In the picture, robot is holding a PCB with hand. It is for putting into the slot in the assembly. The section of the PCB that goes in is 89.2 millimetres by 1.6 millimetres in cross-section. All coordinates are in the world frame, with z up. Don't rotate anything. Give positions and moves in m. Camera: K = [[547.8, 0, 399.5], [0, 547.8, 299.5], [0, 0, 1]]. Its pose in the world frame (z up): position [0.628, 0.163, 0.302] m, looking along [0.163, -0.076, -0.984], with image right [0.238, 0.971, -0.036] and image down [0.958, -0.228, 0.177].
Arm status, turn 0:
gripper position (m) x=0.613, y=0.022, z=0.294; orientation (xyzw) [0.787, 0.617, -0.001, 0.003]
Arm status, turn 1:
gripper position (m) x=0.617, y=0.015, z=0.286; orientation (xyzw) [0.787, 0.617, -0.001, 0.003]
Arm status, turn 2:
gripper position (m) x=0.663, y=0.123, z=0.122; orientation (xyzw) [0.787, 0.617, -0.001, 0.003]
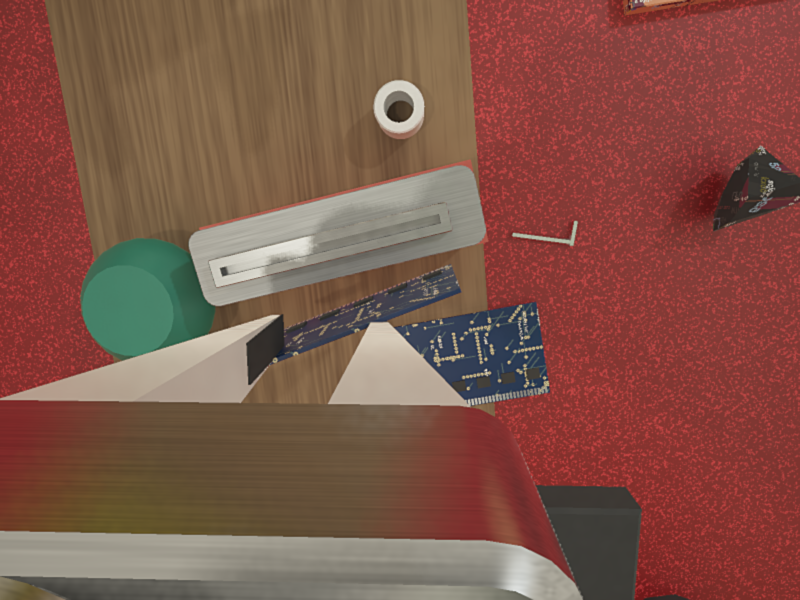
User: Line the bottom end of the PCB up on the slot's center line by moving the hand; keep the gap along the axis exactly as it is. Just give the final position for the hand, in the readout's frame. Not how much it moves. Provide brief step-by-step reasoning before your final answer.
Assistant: Now at x=0.663, y=0.123, z=0.122
Move by x=-0.025, y=-0.002, z=0.000
x: 0.663 - 0.025 = 0.638
y: 0.123 - 0.002 = 0.121
z: 0.122 + 0.000 = 0.122
=> x=0.638, y=0.121, z=0.122
